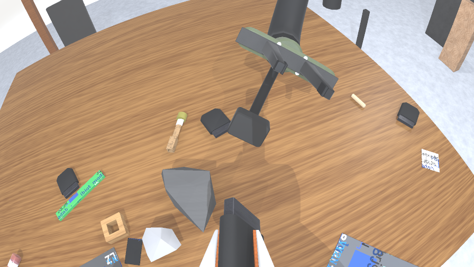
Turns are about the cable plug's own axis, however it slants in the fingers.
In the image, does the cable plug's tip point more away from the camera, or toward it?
Away
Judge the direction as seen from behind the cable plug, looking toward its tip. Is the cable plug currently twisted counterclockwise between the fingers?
Yes
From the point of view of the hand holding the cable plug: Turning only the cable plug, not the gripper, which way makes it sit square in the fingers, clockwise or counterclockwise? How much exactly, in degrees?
29.3 degrees clockwise
